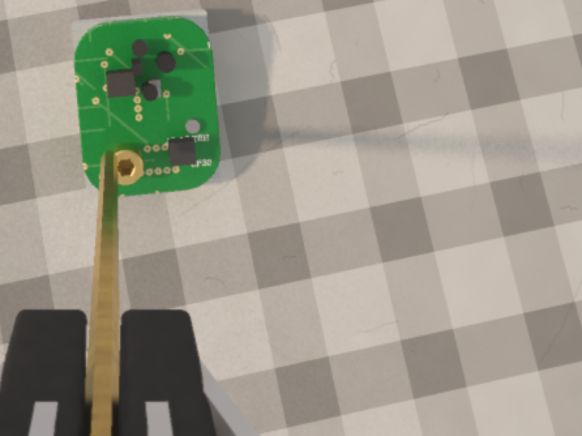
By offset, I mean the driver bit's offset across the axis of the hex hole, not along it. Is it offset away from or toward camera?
Toward
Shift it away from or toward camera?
Away
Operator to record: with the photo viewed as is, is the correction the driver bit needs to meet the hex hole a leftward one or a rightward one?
Rightward
